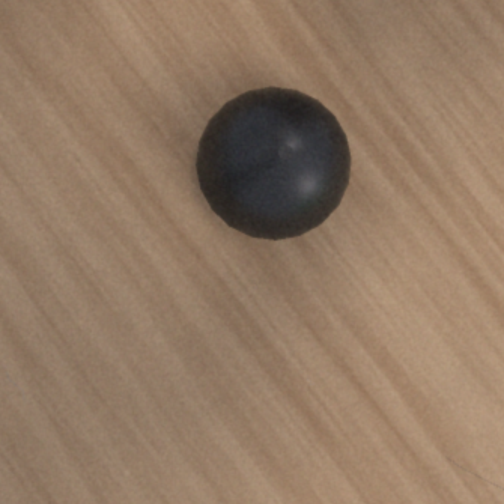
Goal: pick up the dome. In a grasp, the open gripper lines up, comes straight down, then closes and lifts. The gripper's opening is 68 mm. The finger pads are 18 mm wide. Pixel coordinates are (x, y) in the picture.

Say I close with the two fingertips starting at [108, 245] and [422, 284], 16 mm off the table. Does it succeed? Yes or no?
No
